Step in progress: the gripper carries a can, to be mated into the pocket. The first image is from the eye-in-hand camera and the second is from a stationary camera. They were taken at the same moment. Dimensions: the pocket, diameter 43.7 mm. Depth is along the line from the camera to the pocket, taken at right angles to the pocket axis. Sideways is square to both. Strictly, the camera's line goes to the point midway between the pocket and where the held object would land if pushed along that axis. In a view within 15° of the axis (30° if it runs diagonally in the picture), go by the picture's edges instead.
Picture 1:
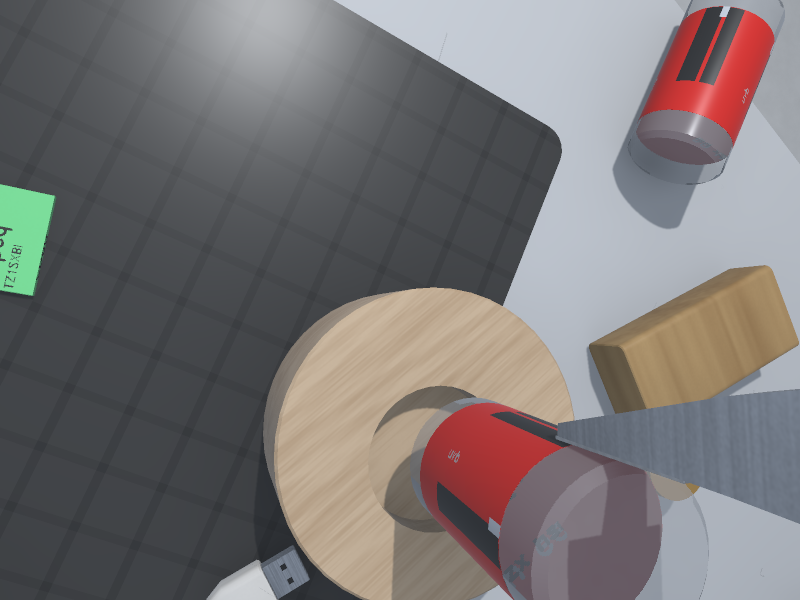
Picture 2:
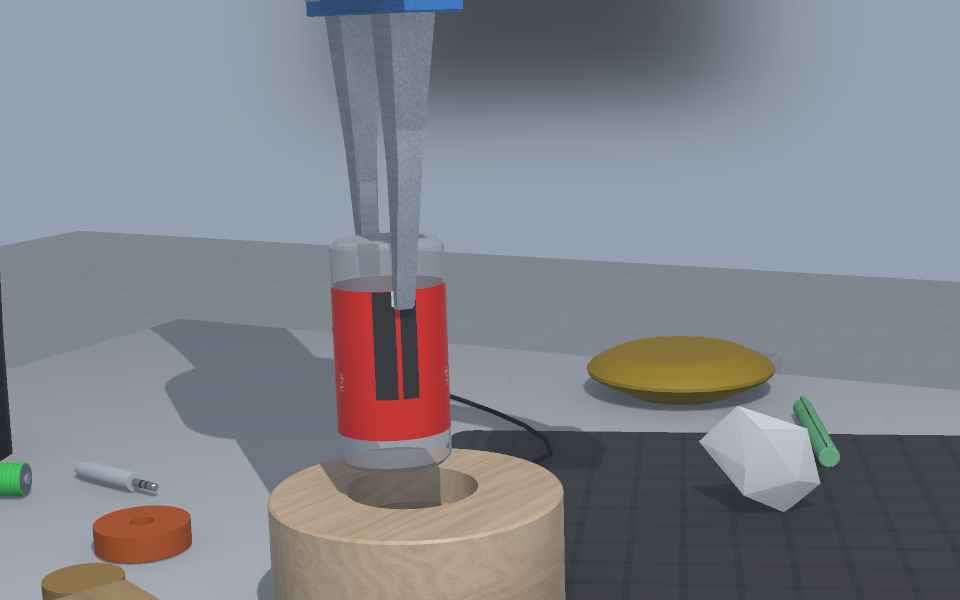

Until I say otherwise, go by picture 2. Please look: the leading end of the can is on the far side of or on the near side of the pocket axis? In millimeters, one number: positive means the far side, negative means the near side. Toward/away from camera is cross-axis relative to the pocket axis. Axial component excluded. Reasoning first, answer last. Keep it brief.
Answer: Picture 2: leading end at [395, 459], pocket at [411, 487]
Picture 1: leading end at [468, 460], pocket at [438, 458]
Let g be the gap along the axis, d the offset away from picture 2's camera, and s the offset to the right in picture 2
s ≈ -4.9 mm
In picture 2 it looks 9.1 mm out along the axis: 0.95 g + 0.31 d = 9.1
In picture 1 it looks -4.1 mm across the axis (down is positive): 0.94 d + 0.35 s = -4.1
Solving: g = 10.4 mm, d = -2.5 mm
=> -2.5
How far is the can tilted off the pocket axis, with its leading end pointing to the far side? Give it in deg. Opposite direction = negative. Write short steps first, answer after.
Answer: If it were straight, the can would be seen about 73° from end-on
It's seen about 75° from end-on
Its back end leans 75 - 73 = 2° to the far side, so its leading end points to the near side
=> -2
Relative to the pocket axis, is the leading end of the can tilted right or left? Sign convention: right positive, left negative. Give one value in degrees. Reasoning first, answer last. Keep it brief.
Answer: Leading end at [395, 459]
50 mm back along its center line: [389, 308]
If it were straight, that would be at [389, 309]
The difference has a component of 0.6 px left
At about 3.14 px/mm, that's 0.6 / 3.14 = 0.2 mm
Its back end leans asin(0.2 / 50) = 0° that way
=> 0
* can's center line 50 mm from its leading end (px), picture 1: [562, 521]
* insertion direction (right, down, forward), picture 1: [-0.29, 0.03, 0.96]
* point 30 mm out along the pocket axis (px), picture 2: [408, 398]
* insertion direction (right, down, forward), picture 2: [0.03, 0.98, 0.19]
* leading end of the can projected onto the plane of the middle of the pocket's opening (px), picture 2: [397, 490]
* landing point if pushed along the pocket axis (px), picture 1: [455, 452]
